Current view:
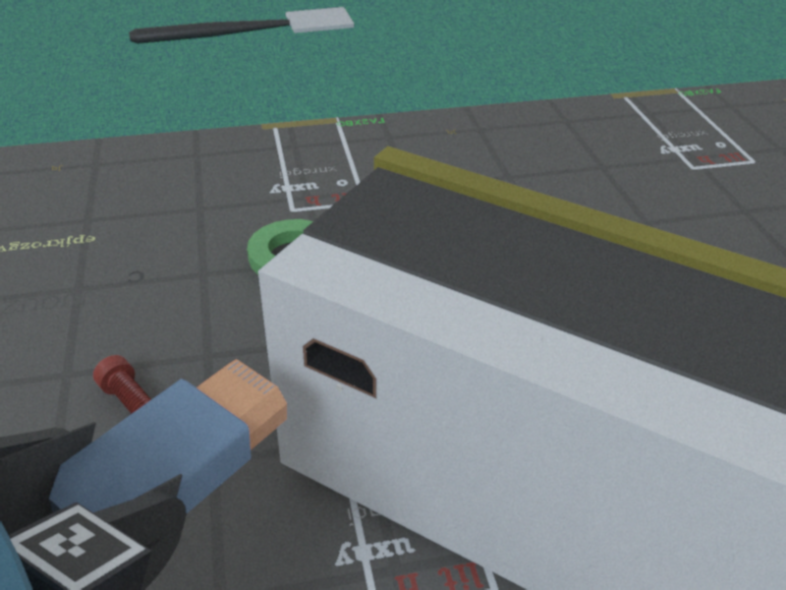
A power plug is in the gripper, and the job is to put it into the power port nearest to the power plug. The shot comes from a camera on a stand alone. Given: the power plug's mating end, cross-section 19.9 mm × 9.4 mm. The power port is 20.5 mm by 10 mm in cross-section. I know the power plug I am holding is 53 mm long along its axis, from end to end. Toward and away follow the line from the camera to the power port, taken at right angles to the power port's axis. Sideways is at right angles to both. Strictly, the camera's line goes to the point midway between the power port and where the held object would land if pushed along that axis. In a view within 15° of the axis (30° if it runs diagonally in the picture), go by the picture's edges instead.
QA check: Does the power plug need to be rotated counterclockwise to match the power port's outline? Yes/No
Yes

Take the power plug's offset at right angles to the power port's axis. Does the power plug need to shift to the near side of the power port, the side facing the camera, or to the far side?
near

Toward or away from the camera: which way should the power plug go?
Toward the camera

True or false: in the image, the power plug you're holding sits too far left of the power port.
True

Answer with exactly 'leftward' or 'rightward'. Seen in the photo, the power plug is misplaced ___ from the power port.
leftward

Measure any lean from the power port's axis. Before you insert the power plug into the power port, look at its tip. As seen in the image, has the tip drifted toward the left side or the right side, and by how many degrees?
The right side, 6 degrees

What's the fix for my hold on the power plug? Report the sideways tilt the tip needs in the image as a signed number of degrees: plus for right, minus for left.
-6°

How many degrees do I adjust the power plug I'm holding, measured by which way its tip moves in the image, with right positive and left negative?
-6°
